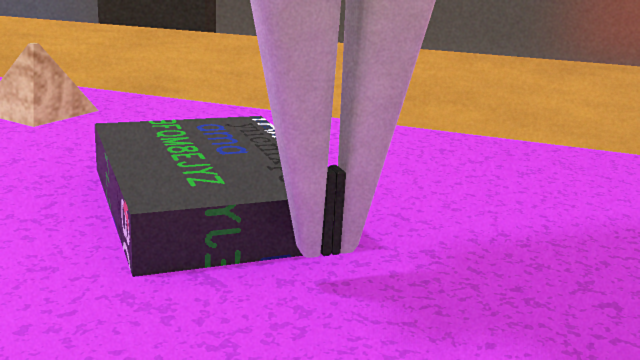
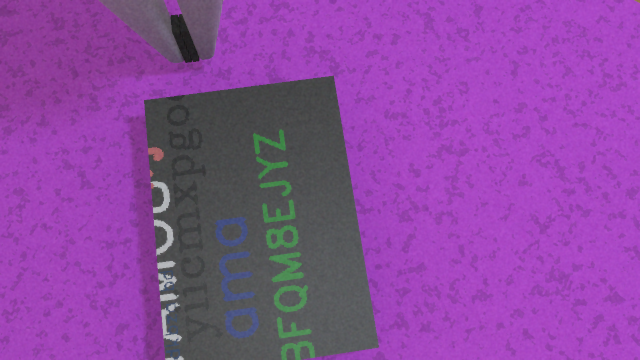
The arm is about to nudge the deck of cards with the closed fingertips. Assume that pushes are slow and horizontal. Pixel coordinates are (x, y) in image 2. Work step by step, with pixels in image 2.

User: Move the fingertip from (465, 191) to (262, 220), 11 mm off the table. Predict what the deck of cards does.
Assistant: Center of mass: (258, 223)
The line of the push goes through the center of mass.
That leaves almost no lever to turn it.
Answer: It slides along with almost no turn.
